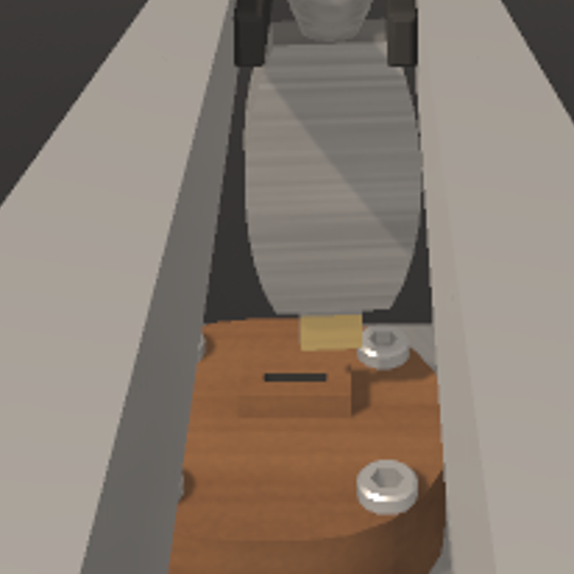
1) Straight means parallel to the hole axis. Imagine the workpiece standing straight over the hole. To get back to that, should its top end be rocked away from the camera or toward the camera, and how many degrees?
Toward the camera, 3 degrees.
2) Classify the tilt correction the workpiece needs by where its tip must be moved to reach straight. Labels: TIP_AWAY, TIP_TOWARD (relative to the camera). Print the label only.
TIP_AWAY
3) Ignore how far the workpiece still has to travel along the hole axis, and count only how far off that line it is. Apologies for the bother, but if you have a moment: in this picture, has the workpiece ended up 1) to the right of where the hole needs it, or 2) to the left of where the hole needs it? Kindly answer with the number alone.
1
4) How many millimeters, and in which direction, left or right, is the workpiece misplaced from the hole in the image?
3.3 mm, right
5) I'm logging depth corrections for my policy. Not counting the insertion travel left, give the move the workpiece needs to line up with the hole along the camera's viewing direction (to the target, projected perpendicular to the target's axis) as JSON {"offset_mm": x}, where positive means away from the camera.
{"offset_mm": 2.3}
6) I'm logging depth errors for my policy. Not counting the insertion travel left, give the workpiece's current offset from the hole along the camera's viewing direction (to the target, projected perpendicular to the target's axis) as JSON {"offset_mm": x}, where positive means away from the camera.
{"offset_mm": -2.3}
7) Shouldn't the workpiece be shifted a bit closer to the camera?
No
